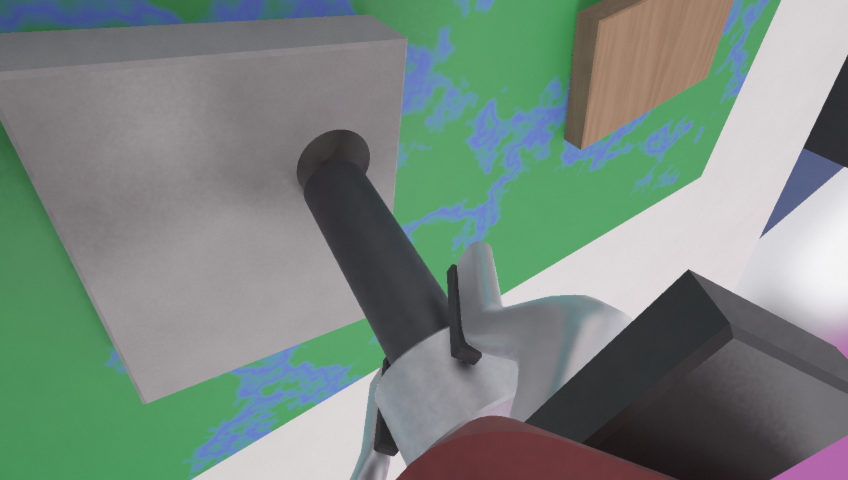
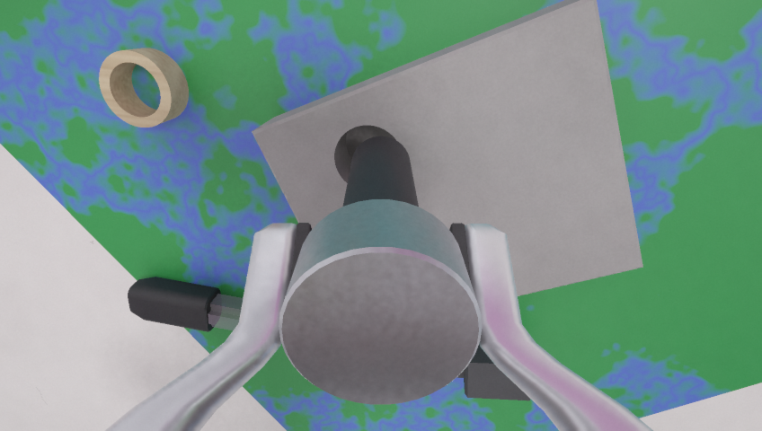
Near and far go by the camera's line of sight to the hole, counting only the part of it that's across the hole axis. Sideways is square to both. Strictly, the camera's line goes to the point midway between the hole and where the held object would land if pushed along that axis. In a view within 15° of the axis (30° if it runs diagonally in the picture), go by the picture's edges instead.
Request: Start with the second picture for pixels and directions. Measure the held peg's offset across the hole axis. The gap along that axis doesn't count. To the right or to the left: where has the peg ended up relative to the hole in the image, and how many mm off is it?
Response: To the right, 3.5 mm
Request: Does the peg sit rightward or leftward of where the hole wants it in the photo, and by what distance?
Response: Rightward, 3.5 mm
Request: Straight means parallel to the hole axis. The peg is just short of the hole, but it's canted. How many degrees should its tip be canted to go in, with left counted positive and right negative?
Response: -7°
